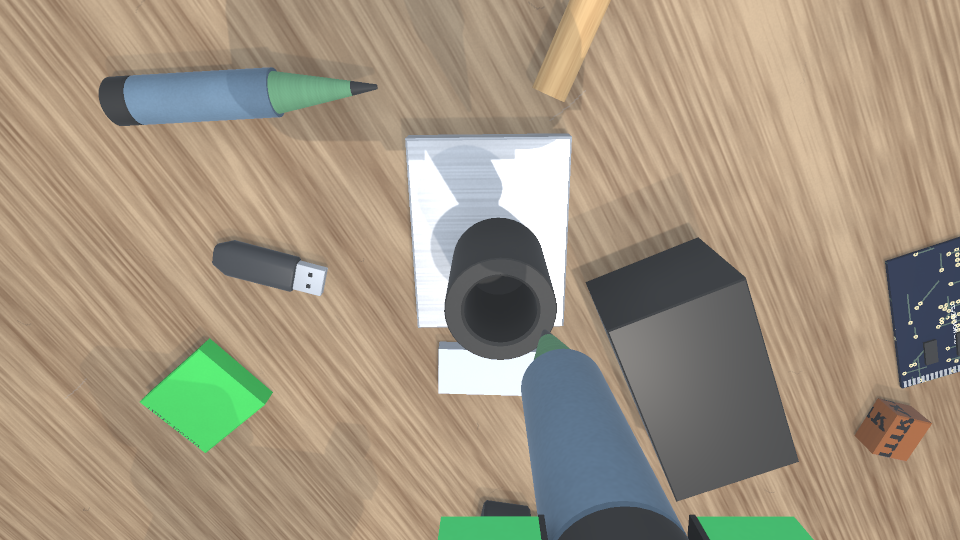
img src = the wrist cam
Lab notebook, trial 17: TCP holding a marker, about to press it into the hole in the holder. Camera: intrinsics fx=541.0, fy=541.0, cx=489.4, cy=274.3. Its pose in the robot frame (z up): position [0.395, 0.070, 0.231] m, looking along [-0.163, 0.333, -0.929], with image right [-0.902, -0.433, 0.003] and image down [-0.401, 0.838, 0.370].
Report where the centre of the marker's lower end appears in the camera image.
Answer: [544, 332]

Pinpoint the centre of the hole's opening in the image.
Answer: [500, 311]

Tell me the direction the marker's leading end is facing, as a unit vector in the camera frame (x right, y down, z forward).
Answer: [0.00, -0.21, 0.98]

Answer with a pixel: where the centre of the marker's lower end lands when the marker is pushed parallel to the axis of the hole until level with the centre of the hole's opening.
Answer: [536, 292]

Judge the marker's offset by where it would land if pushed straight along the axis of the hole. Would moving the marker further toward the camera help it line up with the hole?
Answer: No

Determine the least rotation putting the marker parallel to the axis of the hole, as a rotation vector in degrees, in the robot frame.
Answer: [-9, -4, 0]

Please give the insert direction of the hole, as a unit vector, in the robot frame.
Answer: [0.00, 0.00, -1.00]

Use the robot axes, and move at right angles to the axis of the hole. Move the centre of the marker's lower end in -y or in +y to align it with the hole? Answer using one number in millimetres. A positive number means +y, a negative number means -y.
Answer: 10.9

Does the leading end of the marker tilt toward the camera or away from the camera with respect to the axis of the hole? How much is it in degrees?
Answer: 10 degrees away

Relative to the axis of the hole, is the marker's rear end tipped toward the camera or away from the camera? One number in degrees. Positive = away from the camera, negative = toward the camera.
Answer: -10

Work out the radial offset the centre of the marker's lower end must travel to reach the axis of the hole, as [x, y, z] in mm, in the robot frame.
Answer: [7.6, 10.9, 0.0]
